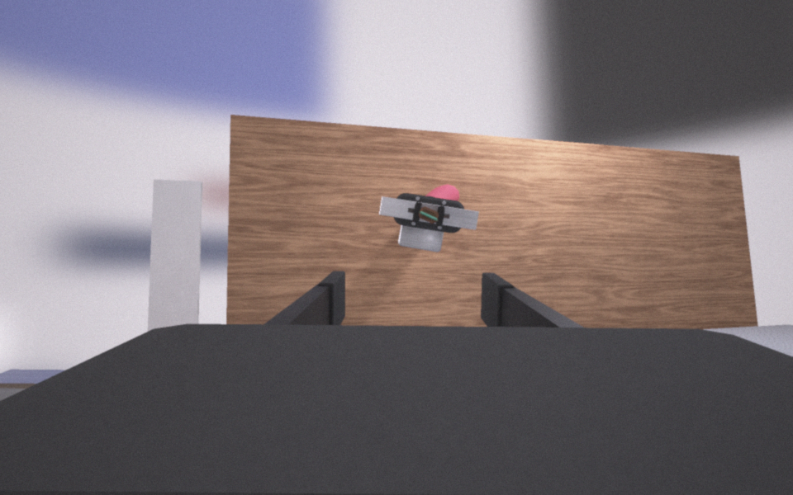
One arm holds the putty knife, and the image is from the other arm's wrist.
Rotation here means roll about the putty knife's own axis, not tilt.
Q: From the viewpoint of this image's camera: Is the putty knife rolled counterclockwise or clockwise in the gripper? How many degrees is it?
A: clockwise, 15°
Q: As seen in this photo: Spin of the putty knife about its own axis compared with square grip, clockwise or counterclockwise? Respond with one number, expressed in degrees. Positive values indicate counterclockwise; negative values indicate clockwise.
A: -15
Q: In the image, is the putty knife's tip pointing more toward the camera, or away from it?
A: toward
